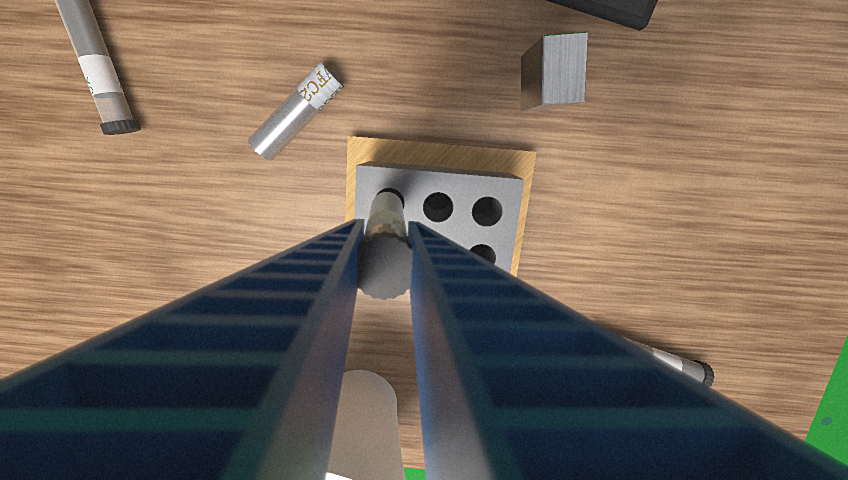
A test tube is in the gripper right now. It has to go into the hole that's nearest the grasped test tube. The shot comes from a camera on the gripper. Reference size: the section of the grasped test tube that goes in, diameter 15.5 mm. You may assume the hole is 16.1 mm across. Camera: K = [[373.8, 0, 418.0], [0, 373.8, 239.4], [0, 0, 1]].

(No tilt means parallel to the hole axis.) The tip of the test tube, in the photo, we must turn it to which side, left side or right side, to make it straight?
right
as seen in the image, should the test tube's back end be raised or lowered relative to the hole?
it should be raised.
